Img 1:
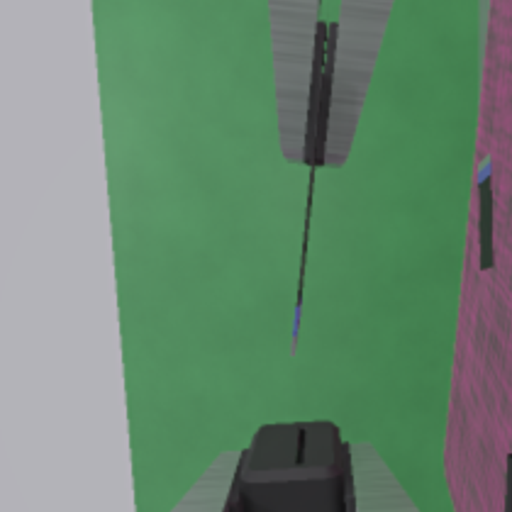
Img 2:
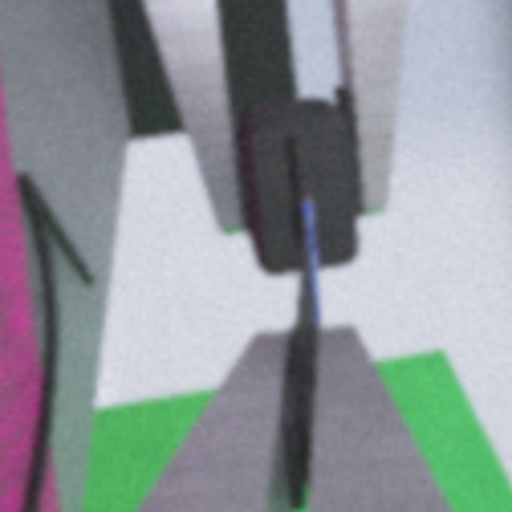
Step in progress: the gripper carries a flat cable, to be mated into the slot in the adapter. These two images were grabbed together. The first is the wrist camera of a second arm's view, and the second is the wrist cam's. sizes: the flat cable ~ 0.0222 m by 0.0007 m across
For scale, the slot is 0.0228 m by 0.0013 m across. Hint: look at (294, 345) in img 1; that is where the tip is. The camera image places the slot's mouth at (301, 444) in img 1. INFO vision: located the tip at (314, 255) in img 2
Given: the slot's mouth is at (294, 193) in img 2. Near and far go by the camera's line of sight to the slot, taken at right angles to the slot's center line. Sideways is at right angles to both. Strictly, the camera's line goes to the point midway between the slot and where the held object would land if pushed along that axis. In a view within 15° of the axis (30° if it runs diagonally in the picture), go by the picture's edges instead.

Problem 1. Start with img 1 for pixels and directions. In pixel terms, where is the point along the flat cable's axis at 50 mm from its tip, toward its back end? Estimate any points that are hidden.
(319, 104)
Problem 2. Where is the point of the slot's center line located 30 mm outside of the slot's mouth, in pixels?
(290, 308)
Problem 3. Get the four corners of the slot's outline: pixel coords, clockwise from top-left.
(300, 427), (305, 426), (302, 463), (296, 464)
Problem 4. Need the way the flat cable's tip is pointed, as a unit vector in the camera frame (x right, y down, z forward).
[-0.11, 0.97, 0.22]
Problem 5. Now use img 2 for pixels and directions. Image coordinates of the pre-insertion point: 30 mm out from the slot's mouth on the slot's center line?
(319, 243)
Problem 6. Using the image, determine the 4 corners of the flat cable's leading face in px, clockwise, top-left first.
(306, 197), (310, 197), (321, 312), (317, 312)
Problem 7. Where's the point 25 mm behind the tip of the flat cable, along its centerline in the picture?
(310, 314)
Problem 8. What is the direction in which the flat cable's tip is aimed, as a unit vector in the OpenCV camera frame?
[0.00, -0.27, 0.96]
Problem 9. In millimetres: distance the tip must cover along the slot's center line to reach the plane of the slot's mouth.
21.0 mm
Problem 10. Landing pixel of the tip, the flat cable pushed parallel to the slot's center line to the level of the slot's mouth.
(297, 220)
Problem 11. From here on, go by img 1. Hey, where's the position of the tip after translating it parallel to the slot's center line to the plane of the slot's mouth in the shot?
(302, 435)
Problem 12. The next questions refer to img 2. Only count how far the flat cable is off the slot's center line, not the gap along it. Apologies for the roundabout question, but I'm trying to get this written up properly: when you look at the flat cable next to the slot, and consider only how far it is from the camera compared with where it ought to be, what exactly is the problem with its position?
It's too far from the camera
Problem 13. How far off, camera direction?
5.1 mm too far from the camera.
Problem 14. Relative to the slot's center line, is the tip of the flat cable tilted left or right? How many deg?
right, 10.0°
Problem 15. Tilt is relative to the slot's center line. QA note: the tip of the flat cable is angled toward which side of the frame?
Right
